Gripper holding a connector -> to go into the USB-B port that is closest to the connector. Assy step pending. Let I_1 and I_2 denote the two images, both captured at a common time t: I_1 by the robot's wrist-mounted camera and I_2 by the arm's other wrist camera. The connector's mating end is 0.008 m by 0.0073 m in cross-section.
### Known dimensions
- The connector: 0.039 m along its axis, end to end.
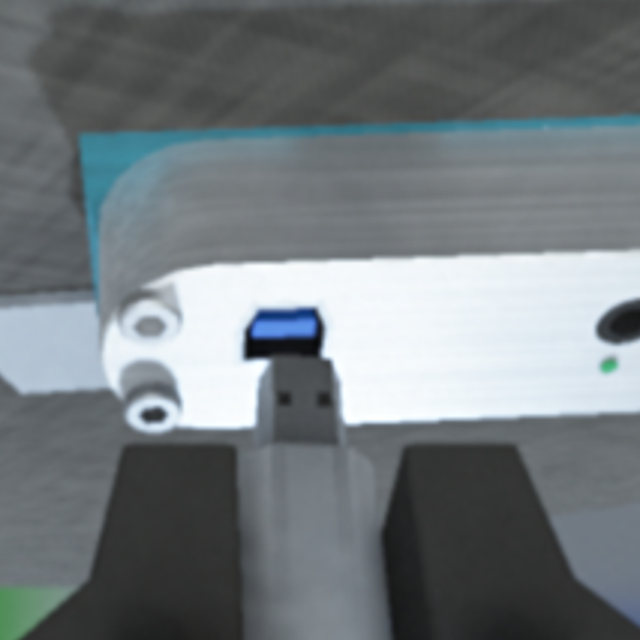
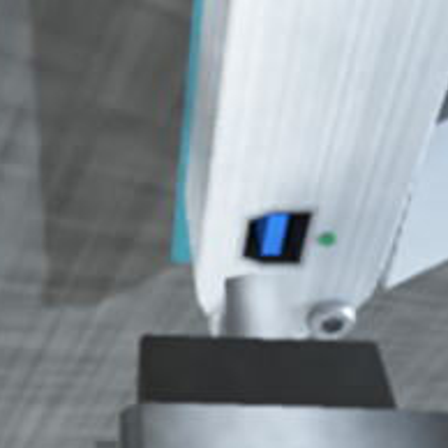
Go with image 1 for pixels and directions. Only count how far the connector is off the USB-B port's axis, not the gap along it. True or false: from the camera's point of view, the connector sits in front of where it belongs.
True
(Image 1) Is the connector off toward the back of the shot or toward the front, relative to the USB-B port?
Toward the front
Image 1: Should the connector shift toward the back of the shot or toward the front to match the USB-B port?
Toward the back
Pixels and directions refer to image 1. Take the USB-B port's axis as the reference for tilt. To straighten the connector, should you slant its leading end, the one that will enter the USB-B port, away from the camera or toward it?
toward
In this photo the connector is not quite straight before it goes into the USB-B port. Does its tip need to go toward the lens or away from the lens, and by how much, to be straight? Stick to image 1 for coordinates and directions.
Toward the lens, 6°
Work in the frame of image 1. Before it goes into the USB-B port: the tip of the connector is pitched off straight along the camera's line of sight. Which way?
Away from the lens
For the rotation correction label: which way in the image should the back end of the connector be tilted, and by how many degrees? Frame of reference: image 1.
Right, 3°
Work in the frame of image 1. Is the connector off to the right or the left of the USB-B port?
It's off to the right.
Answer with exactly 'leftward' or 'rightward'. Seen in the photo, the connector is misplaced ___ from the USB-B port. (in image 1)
rightward
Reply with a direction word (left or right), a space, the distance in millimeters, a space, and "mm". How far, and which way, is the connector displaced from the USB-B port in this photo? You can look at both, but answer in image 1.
right 0.8 mm
